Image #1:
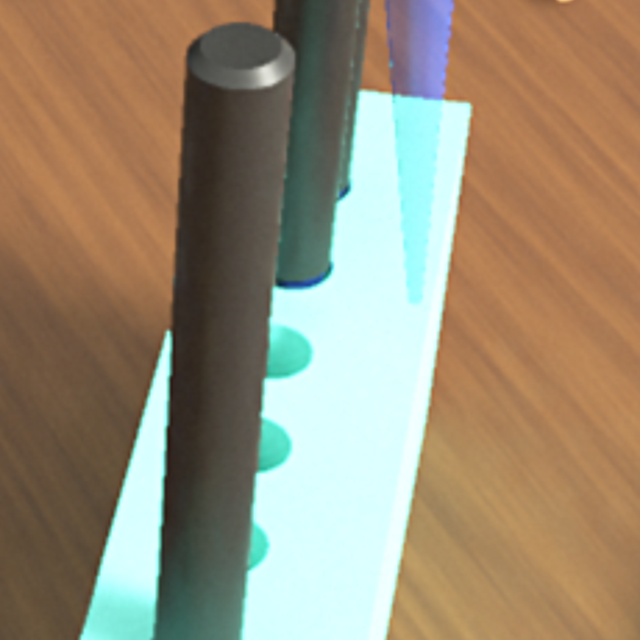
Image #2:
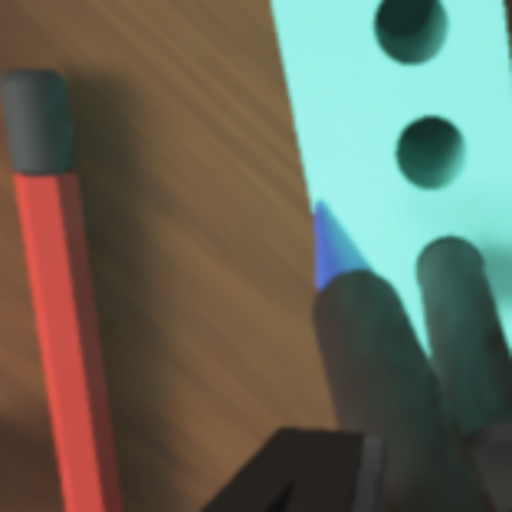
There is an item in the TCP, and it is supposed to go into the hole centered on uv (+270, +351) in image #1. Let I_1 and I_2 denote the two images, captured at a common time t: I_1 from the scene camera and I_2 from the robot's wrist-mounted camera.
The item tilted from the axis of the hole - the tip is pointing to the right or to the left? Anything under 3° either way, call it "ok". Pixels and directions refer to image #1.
Right
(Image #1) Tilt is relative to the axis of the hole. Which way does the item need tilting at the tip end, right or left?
Left
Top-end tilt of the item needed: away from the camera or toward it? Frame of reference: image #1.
The top end needs tilting 4° toward the camera.
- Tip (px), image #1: [414, 300]
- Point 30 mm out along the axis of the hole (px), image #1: [293, 102]
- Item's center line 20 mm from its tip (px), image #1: [417, 123]
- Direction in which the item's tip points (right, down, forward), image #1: [0.12, 0.75, 0.65]
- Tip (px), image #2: [320, 204]
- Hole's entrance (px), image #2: [431, 153]
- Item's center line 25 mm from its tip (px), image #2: [342, 267]
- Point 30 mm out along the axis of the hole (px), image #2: [445, 205]
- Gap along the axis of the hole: 6.9 mm
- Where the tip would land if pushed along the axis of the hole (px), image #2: [322, 193]
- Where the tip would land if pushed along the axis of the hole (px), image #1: [407, 355]
